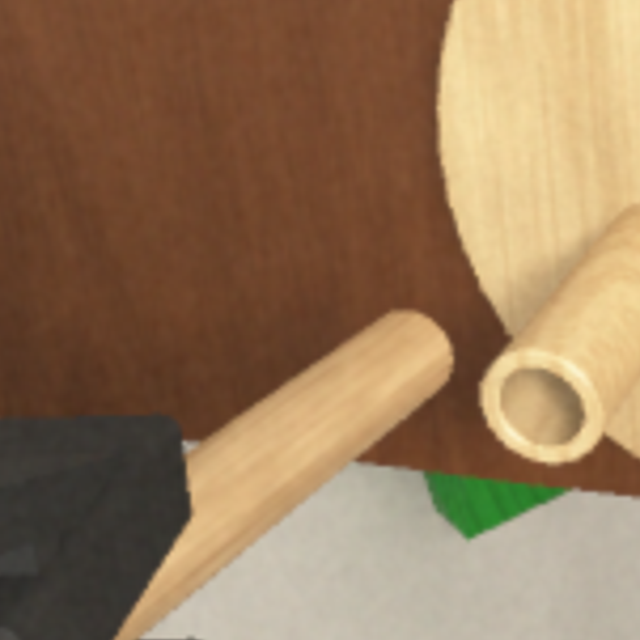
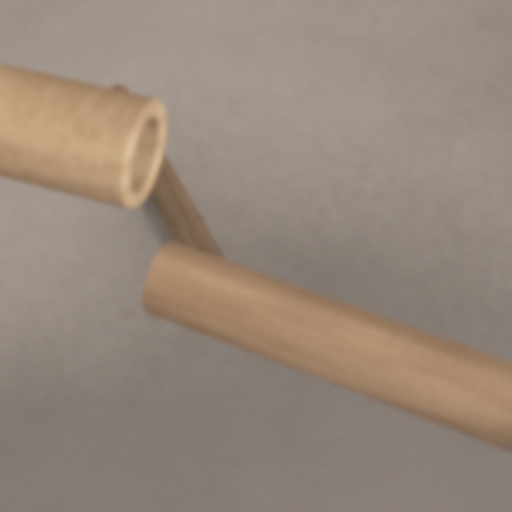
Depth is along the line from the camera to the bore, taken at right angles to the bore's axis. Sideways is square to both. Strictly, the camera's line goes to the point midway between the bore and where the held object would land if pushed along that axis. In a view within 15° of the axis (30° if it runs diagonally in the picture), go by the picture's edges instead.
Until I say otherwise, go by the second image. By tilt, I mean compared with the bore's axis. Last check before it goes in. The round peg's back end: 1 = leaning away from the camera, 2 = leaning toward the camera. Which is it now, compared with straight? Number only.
2
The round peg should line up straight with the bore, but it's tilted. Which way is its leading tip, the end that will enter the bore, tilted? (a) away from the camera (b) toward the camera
a
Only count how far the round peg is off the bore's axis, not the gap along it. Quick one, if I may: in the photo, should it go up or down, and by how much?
Up, 12 mm
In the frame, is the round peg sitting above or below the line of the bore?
Below
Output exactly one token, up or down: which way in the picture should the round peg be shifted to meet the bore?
up
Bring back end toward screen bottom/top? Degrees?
Toward screen top, 4.4°
